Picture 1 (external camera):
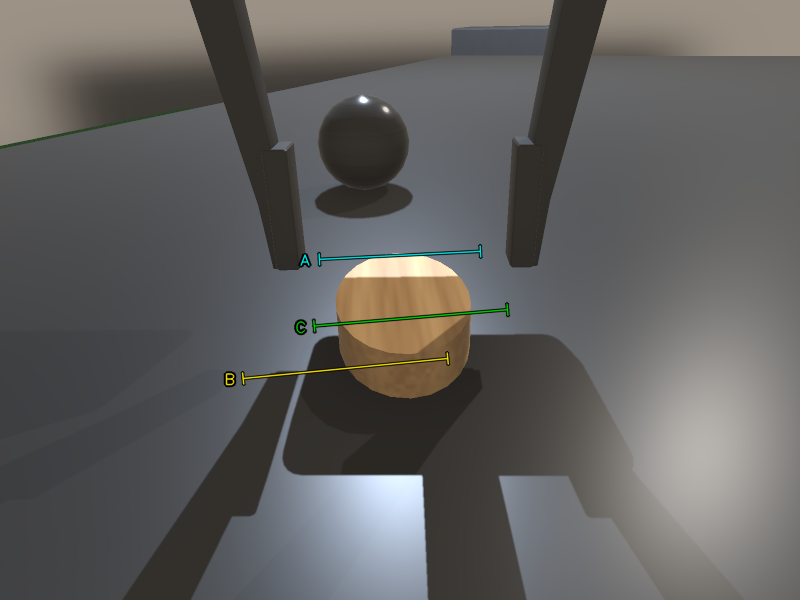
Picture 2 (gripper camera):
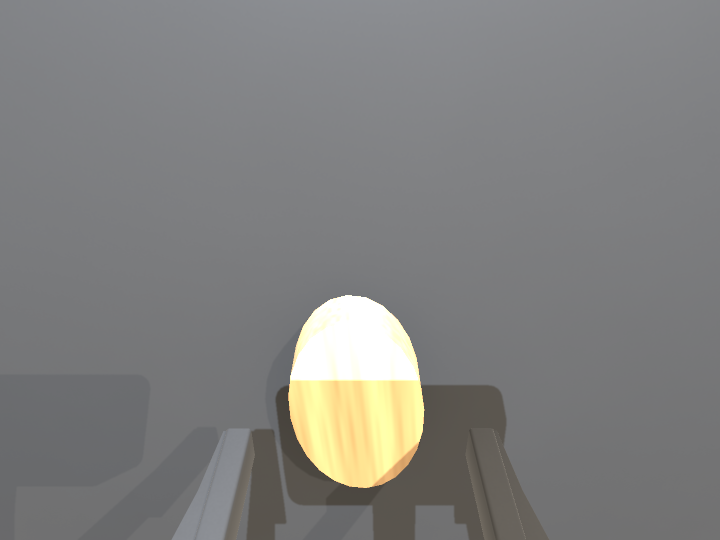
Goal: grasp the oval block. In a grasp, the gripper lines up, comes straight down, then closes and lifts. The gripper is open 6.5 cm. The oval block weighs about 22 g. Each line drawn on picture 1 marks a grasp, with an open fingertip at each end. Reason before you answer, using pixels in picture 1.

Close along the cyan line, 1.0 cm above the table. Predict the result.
Open fingertips: [319, 259] and [480, 251]
Way in: clear.
Between the pads: nothing. They close 0.5 cm to the side of it.
Answer: The fingers miss it, and close on air.
